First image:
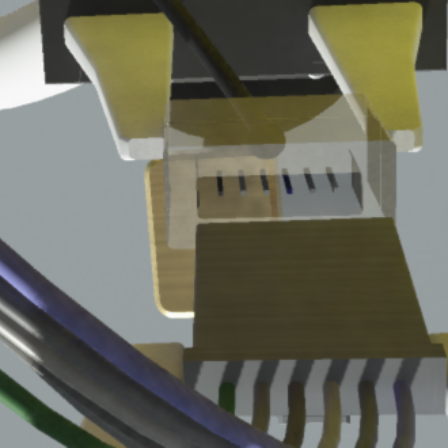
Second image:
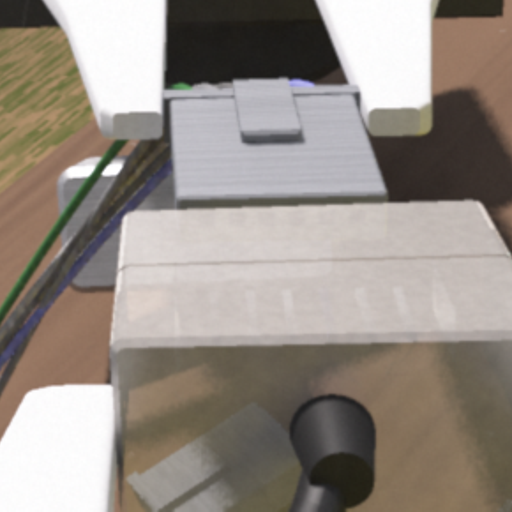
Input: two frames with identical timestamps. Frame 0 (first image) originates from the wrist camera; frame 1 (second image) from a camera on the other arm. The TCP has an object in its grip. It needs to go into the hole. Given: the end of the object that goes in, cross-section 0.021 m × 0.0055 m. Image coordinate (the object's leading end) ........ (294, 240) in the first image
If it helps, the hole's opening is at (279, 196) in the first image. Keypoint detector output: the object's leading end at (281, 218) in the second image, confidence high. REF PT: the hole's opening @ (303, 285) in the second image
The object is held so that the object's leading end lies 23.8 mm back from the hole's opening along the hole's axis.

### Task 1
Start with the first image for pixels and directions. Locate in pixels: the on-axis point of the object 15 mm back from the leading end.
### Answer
(304, 321)

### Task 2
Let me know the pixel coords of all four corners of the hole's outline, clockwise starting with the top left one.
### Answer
(195, 176), (363, 172), (363, 215), (197, 219)

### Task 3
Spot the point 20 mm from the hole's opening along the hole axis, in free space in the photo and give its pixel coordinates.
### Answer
(293, 257)

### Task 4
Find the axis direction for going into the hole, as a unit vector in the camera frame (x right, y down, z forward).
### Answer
[0.09, -0.24, 0.97]

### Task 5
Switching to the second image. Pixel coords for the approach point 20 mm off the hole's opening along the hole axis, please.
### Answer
(285, 199)

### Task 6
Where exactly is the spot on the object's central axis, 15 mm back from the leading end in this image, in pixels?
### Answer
(268, 150)

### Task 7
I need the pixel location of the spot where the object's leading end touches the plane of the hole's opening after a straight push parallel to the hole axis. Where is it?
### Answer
(301, 323)

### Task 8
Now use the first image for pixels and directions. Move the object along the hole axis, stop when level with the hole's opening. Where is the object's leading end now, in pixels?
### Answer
(276, 170)

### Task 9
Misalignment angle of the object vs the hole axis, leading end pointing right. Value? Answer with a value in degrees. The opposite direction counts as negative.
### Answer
3.3

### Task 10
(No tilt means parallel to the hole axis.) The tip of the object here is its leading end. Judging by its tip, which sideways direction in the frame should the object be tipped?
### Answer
Left

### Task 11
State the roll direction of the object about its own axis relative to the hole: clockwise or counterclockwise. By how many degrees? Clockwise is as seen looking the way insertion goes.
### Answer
1.5° counterclockwise

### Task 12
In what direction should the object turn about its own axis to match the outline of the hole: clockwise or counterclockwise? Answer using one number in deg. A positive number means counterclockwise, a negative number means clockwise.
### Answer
-1.5

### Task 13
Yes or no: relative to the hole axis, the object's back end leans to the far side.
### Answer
Yes

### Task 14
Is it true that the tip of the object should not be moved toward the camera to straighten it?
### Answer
Yes

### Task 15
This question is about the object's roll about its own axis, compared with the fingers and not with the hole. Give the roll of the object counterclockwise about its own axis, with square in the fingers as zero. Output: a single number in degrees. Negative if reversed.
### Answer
0.1

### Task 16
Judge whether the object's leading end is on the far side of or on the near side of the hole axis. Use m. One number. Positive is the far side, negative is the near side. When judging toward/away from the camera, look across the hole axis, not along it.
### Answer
-0.0035

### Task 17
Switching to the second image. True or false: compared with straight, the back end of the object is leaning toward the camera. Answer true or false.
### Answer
true

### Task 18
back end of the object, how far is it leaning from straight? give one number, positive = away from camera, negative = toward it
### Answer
-8.4°
